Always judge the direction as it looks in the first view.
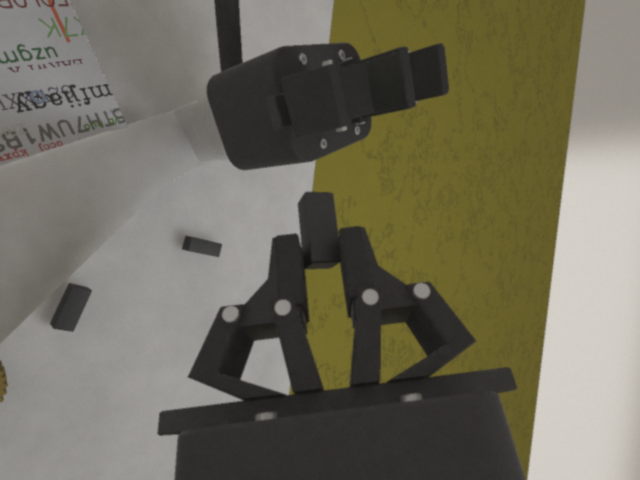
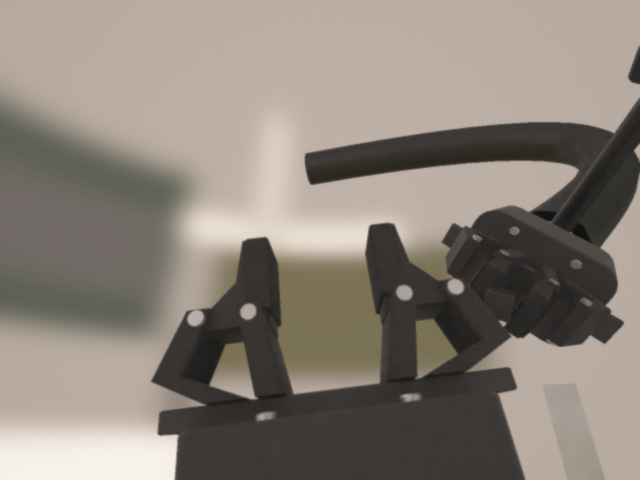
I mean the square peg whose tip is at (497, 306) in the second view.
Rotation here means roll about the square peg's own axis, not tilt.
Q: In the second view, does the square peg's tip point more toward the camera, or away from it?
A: Toward

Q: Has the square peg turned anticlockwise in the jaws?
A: No
